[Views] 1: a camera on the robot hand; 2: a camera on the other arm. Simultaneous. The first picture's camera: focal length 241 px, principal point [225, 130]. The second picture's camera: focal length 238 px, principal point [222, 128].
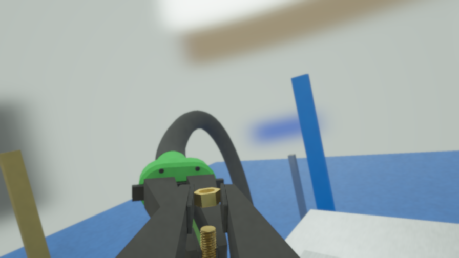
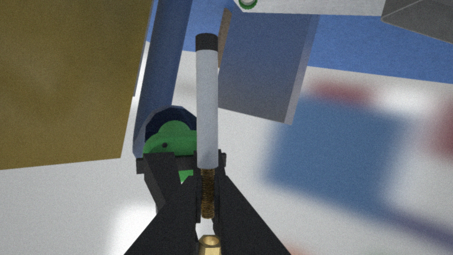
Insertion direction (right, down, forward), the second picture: [0.00, -1.00, -0.09]
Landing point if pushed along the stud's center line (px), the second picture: [210, 221]
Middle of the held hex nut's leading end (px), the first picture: [208, 203]
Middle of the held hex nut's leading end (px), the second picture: [210, 240]
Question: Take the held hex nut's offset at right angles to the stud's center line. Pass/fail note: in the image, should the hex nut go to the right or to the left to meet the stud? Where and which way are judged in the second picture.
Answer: To the left
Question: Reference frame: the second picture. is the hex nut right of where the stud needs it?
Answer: yes
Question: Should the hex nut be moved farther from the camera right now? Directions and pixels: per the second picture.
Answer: Yes
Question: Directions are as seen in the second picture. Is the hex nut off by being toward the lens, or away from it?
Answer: Toward the lens, 6.4 mm.
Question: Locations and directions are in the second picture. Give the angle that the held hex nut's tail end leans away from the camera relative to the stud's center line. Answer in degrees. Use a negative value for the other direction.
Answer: -1
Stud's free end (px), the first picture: [208, 228]
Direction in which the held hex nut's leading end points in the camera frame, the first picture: [0.10, 1.00, -0.01]
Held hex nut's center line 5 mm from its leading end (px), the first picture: [207, 194]
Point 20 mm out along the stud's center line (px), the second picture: [208, 249]
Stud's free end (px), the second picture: [208, 216]
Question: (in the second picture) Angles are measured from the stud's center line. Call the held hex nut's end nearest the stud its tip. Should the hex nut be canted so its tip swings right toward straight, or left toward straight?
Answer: Left
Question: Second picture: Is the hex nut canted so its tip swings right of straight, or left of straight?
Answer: Right
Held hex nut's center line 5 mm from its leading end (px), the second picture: [210, 249]
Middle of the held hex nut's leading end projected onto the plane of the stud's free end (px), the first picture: [208, 223]
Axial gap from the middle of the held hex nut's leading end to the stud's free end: 10.9 mm
